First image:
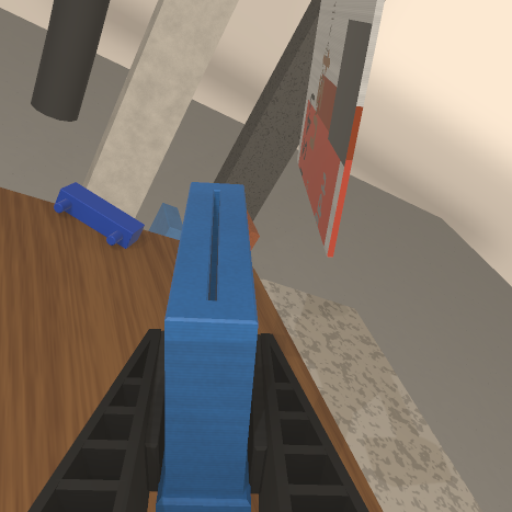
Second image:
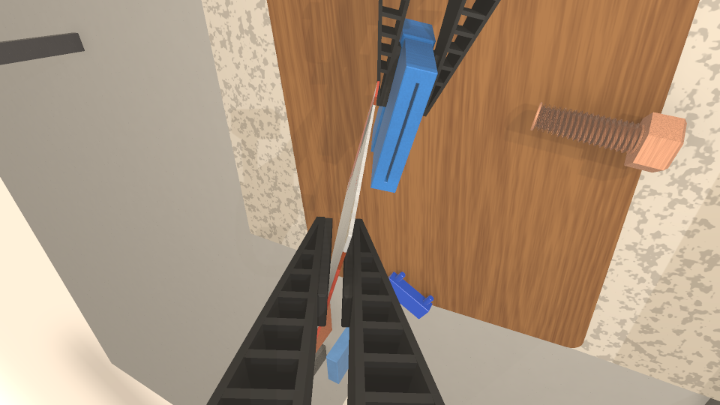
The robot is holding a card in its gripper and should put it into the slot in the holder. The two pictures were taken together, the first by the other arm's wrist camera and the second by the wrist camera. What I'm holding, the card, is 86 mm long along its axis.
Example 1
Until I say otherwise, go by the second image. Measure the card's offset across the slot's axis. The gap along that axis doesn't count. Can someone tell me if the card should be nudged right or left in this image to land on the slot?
It should be nudged right.
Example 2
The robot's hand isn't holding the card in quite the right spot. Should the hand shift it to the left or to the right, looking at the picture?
It should shift it to the right.
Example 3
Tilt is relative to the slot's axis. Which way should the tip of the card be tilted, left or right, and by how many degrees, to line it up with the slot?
Left, 2 degrees
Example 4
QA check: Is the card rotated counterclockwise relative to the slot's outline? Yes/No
No
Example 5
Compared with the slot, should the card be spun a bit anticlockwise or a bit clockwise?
anticlockwise
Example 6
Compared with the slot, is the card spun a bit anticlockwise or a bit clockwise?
clockwise
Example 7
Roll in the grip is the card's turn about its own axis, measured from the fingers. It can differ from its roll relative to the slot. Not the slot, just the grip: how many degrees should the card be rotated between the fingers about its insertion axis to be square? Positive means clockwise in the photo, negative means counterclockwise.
-9°
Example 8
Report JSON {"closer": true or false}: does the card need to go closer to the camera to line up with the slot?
{"closer": false}
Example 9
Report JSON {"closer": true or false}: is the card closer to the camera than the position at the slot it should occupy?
{"closer": true}
